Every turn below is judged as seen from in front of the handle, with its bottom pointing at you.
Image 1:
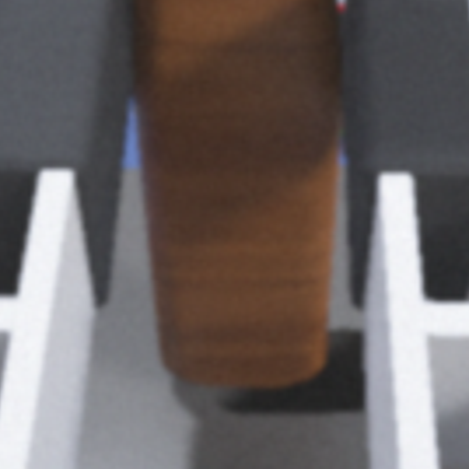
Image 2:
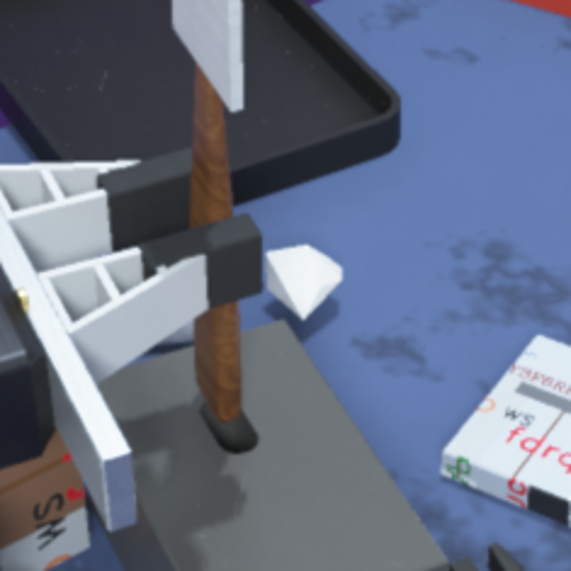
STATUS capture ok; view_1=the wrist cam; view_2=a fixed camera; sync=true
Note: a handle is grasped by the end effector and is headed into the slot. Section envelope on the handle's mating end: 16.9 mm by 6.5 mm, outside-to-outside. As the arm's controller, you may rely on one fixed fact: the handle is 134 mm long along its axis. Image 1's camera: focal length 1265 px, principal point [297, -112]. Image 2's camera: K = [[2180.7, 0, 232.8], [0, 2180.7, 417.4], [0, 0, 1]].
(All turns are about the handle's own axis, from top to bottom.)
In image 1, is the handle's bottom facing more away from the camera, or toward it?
away
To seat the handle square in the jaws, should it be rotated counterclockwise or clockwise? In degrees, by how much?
0°
